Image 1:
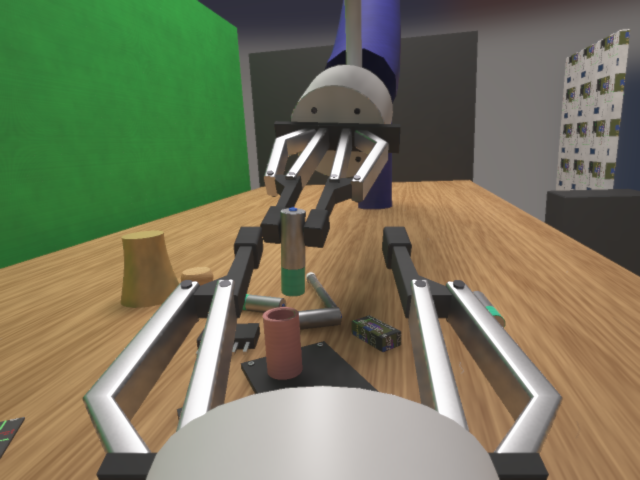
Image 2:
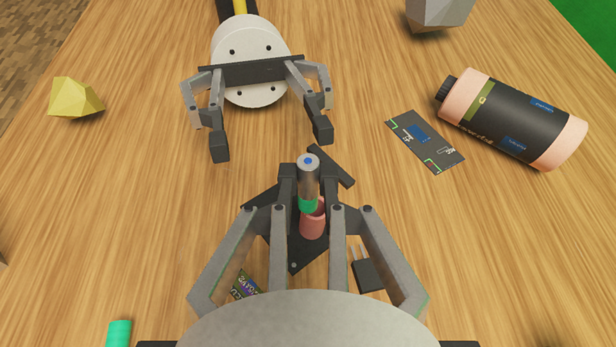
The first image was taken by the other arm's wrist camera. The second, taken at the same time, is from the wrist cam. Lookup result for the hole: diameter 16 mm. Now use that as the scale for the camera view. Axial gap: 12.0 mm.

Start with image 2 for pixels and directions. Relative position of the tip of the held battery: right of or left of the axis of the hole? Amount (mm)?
6 mm left
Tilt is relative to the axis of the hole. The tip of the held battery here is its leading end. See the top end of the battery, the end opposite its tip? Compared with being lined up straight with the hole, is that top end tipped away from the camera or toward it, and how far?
Away from the camera, 2 degrees.
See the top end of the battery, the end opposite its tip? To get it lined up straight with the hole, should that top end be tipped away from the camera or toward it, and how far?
Toward the camera, 2 degrees.
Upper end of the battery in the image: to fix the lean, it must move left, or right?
right
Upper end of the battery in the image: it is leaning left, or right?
left
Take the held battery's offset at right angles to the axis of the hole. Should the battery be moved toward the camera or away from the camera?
away from the camera
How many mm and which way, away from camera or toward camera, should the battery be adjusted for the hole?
7 mm away from the camera.
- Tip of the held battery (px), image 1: (293, 292)
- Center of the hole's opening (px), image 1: (280, 313)
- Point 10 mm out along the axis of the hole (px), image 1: (279, 298)
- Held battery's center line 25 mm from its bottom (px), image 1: (293, 252)
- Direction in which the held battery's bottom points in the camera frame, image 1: [-0.02, 0.96, 0.29]
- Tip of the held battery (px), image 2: (307, 205)
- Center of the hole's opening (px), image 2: (315, 207)
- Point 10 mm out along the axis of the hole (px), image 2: (317, 200)
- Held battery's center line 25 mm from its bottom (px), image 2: (307, 185)
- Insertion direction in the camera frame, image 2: [-0.08, 0.57, 0.82]
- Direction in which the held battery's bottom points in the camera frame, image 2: [0.00, 0.61, 0.79]
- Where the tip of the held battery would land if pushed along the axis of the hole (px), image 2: (306, 213)
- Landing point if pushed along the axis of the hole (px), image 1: (294, 310)
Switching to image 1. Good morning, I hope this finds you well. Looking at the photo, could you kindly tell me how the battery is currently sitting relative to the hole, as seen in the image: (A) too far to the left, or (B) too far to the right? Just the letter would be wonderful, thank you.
B
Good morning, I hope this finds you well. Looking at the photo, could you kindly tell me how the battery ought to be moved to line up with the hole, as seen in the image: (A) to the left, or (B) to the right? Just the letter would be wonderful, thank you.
A
